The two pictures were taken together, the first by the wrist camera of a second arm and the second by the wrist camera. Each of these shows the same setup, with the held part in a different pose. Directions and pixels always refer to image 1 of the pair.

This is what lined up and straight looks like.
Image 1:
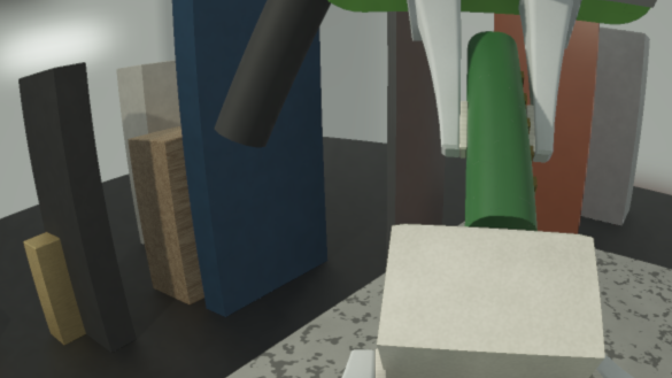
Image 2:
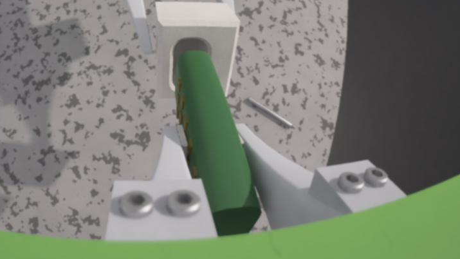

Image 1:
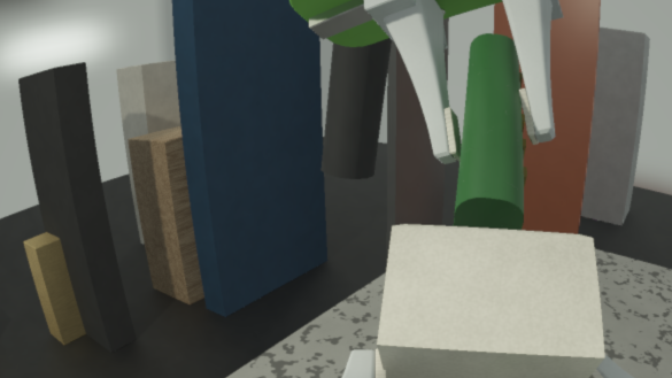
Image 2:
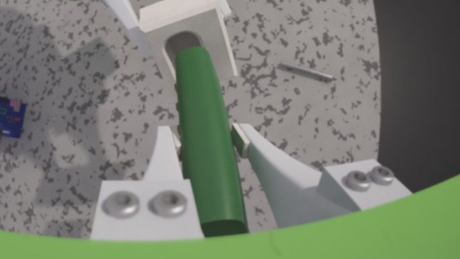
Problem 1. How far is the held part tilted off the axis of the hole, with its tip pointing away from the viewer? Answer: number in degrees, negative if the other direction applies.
-3
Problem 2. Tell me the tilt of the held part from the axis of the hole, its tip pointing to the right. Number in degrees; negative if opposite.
-3
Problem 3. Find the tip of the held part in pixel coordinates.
[485, 239]
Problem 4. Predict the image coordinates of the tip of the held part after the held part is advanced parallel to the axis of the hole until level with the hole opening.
[484, 285]

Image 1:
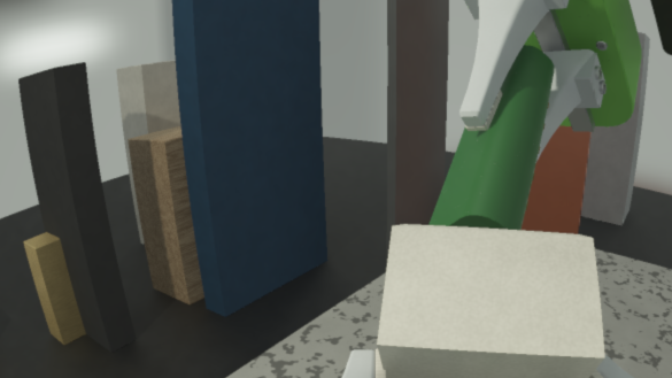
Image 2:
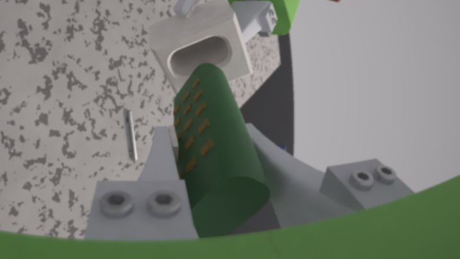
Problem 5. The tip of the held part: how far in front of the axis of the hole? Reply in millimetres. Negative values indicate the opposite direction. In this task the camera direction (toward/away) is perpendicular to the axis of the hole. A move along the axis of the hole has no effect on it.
-6
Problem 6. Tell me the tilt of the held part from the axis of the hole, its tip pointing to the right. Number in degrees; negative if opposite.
-13
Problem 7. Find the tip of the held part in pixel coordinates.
[466, 247]
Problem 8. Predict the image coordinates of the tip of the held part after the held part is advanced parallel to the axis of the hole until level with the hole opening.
[464, 297]

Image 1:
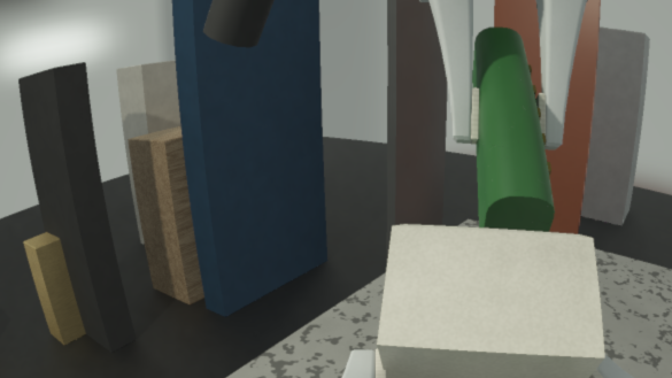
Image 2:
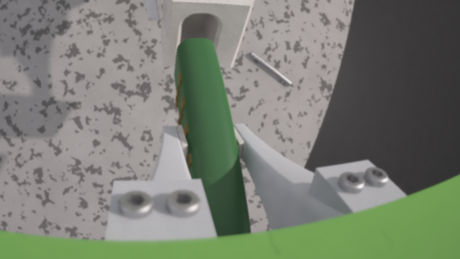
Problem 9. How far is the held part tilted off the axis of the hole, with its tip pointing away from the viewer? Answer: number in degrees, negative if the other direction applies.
-1
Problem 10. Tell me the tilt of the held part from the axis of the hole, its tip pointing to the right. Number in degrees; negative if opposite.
2
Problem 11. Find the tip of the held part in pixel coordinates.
[515, 236]
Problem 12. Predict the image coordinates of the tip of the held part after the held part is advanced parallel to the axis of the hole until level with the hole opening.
[516, 287]

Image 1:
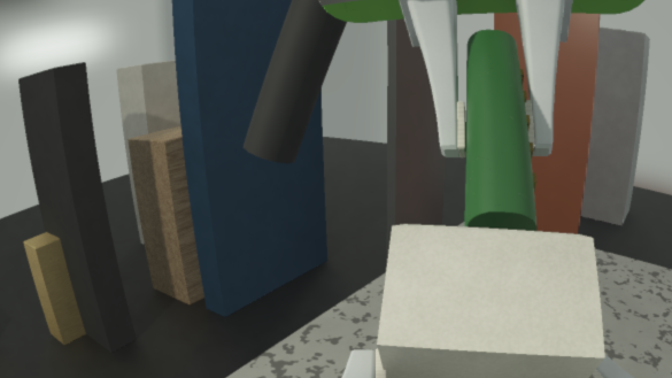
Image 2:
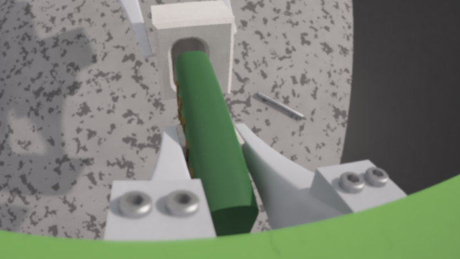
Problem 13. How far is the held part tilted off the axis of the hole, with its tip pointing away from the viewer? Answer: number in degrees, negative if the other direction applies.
0
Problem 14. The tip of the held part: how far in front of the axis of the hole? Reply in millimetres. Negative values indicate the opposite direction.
0
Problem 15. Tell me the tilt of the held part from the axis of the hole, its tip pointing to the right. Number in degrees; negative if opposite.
0
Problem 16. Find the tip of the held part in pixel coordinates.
[498, 250]
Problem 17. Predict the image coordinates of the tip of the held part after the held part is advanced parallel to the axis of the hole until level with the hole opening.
[498, 286]
